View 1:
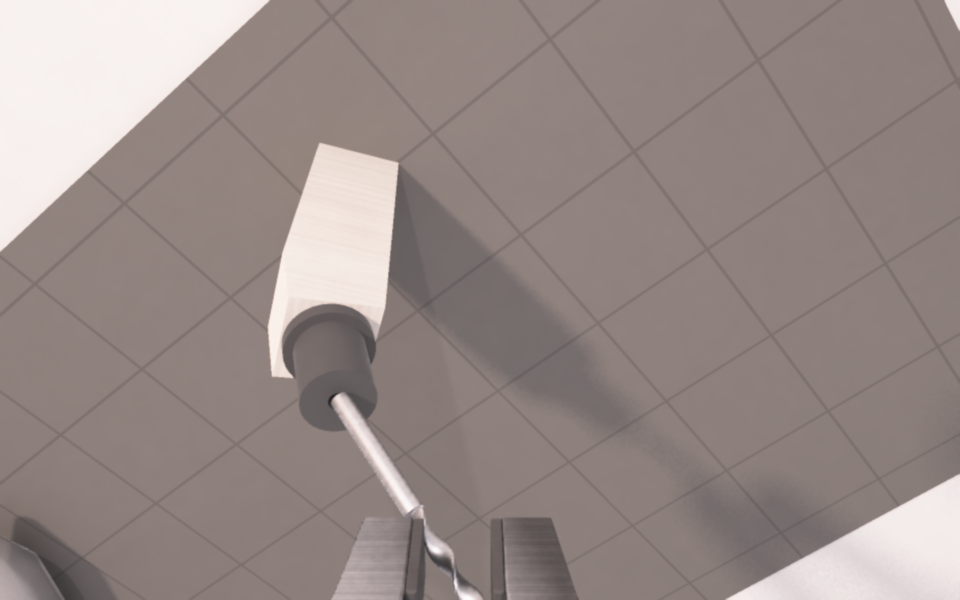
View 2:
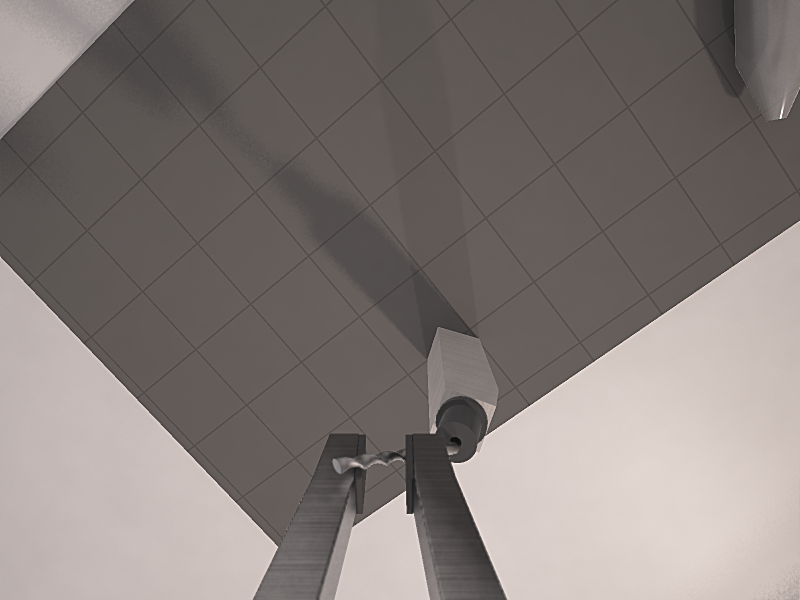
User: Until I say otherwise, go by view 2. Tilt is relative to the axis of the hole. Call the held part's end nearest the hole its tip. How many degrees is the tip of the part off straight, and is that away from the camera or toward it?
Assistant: 13°, away from the camera
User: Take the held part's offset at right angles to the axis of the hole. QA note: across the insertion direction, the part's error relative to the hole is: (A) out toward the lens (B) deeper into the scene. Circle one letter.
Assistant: B
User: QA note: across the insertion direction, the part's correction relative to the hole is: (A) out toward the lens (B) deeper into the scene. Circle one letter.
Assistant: A
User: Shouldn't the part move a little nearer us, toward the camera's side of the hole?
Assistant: Yes
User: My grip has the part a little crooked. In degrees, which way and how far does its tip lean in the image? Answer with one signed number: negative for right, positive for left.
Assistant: -24°
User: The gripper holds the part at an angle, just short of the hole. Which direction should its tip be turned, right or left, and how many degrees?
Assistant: Left, 24 degrees
